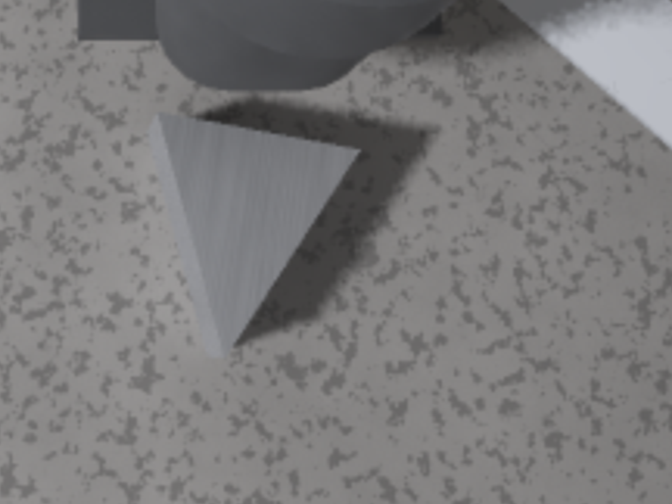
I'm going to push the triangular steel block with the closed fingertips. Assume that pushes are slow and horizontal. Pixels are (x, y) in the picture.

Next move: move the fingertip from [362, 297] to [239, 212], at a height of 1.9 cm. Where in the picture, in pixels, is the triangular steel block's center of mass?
[237, 210]

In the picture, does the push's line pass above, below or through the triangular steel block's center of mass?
Through it

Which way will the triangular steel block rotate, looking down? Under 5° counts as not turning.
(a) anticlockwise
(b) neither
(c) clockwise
b
